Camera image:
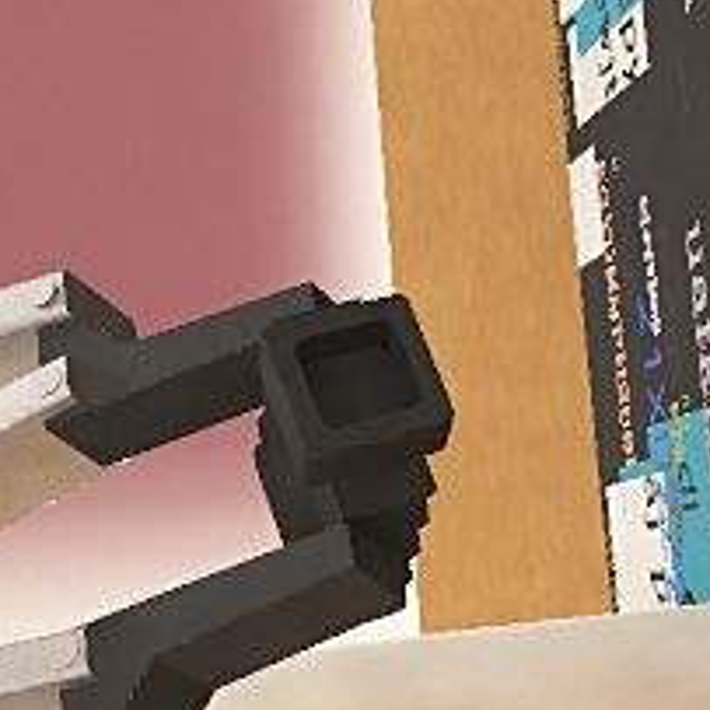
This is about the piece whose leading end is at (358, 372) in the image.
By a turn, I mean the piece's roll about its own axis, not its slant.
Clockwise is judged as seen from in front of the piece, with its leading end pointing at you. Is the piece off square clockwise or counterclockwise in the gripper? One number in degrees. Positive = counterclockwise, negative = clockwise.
11
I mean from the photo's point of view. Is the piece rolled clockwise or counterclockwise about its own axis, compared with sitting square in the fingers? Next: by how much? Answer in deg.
Counterclockwise, 11 degrees
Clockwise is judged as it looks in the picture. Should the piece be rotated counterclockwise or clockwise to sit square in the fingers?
Clockwise
